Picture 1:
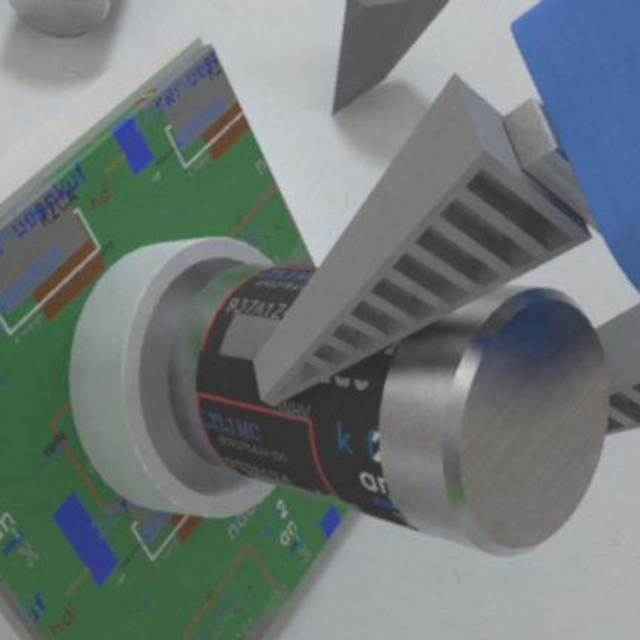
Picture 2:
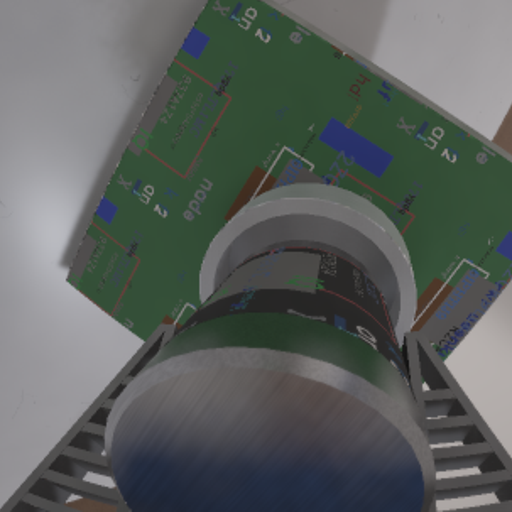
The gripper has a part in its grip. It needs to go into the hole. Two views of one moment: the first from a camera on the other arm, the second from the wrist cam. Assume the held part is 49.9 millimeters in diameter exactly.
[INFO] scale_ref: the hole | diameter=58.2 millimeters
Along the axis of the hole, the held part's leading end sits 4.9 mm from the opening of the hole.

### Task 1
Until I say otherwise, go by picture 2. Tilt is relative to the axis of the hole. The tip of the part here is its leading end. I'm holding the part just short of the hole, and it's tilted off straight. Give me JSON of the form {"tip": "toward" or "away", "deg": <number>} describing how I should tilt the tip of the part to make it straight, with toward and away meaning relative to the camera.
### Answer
{"tip": "toward", "deg": 10}

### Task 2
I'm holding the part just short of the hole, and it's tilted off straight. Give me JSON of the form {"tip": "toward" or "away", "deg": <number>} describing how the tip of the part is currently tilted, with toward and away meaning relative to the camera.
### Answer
{"tip": "away", "deg": 10}

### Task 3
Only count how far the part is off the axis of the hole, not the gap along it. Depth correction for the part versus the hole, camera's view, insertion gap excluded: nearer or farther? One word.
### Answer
nearer

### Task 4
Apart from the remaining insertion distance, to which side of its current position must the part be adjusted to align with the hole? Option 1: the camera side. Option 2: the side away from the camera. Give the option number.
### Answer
1

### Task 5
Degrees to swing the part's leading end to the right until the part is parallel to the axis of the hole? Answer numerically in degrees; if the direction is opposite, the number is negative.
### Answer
1
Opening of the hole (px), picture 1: x=226, y=377
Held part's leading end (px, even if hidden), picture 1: x=244, y=366
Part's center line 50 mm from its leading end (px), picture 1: x=410, y=399
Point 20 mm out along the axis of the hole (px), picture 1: x=291, y=378
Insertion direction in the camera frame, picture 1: [-0.68, 0.01, 0.74]
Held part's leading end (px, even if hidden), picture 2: x=302, y=318
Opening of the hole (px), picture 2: x=304, y=303
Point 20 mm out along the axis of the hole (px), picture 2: x=295, y=336
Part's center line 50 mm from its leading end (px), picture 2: x=283, y=403
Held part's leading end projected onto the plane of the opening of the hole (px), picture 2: x=304, y=310
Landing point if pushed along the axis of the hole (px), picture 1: x=229, y=366

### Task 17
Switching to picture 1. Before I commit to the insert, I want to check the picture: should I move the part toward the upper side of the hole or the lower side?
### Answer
Move it toward the lower side in the picture.
